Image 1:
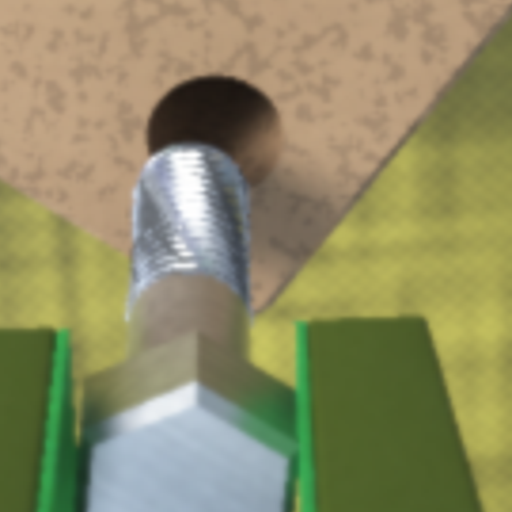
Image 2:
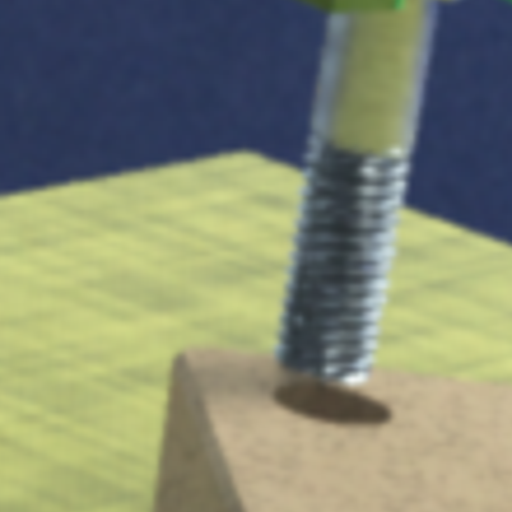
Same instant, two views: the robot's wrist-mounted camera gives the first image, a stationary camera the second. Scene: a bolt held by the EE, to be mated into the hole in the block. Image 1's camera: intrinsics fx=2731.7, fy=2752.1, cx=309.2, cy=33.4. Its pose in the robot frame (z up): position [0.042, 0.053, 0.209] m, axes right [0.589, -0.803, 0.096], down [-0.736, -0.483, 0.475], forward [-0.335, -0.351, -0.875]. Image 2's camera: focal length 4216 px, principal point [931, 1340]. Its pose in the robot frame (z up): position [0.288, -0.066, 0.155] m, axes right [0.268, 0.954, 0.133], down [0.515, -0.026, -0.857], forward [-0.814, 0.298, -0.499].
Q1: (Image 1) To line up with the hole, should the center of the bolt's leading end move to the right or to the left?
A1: Right
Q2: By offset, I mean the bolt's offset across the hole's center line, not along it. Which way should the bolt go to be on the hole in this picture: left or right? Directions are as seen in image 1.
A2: right
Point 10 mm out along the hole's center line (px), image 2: [351, 280]
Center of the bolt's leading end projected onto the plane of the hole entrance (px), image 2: [318, 388]
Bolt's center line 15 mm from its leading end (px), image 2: [354, 181]
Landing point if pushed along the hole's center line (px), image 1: [191, 180]
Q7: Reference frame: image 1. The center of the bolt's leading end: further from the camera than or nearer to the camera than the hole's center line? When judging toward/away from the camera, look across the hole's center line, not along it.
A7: Further
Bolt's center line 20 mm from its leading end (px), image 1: [188, 339]
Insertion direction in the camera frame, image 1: [-0.03, -0.43, 0.90]
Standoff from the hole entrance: 1.7 mm
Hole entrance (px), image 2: [332, 405]
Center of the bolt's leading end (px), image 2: [321, 367]
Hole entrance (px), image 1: [215, 137]
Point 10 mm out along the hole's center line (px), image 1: [214, 208]
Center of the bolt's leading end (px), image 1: [191, 192]
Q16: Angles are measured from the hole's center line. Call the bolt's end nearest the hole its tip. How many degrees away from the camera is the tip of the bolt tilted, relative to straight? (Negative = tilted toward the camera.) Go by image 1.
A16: 2.0°
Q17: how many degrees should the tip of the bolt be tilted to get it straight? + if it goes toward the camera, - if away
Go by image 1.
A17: +2.0°
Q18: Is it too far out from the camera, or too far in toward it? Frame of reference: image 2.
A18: Too far out from the camera, 3.5 mm.
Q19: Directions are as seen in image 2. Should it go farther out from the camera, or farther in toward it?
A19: Farther in toward the camera, 3.5 mm.
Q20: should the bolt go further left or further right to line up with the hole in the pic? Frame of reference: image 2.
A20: further right
